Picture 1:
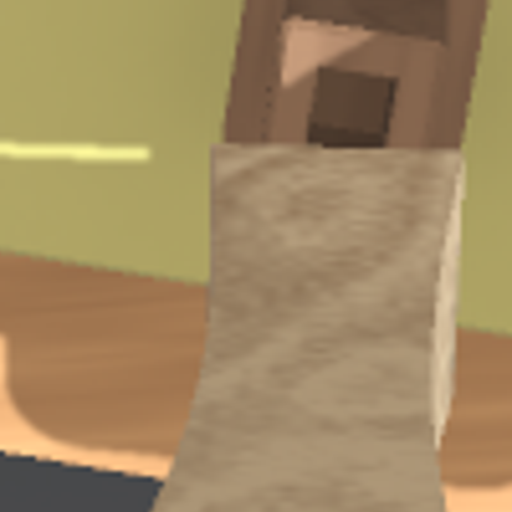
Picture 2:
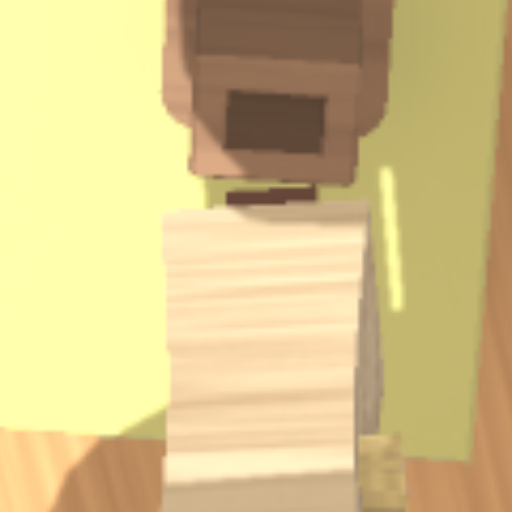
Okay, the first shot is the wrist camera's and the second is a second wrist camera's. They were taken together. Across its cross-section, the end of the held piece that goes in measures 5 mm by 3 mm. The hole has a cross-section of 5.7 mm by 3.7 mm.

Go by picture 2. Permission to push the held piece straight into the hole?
No. Turn the held piece 8 deg clockwise, as seen from its back end. Then guide it straight in.
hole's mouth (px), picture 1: [348, 130]
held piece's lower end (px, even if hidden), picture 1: [339, 201]
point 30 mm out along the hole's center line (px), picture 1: [327, 358]
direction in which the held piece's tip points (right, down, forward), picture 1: [0.12, -0.38, 0.92]
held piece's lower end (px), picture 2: [274, 212]
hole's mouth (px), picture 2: [275, 124]
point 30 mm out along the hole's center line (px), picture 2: [269, 408]
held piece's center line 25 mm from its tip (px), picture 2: [269, 470]
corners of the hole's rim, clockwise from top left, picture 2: [228, 92], [325, 98], [322, 156], [224, 149]
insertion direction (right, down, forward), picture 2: [0.07, -0.27, 0.96]
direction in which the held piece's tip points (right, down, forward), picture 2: [0.07, -0.27, 0.96]
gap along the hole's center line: 10.2 mm
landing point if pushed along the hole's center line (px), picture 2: [276, 125]
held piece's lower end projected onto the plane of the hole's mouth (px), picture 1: [346, 131]
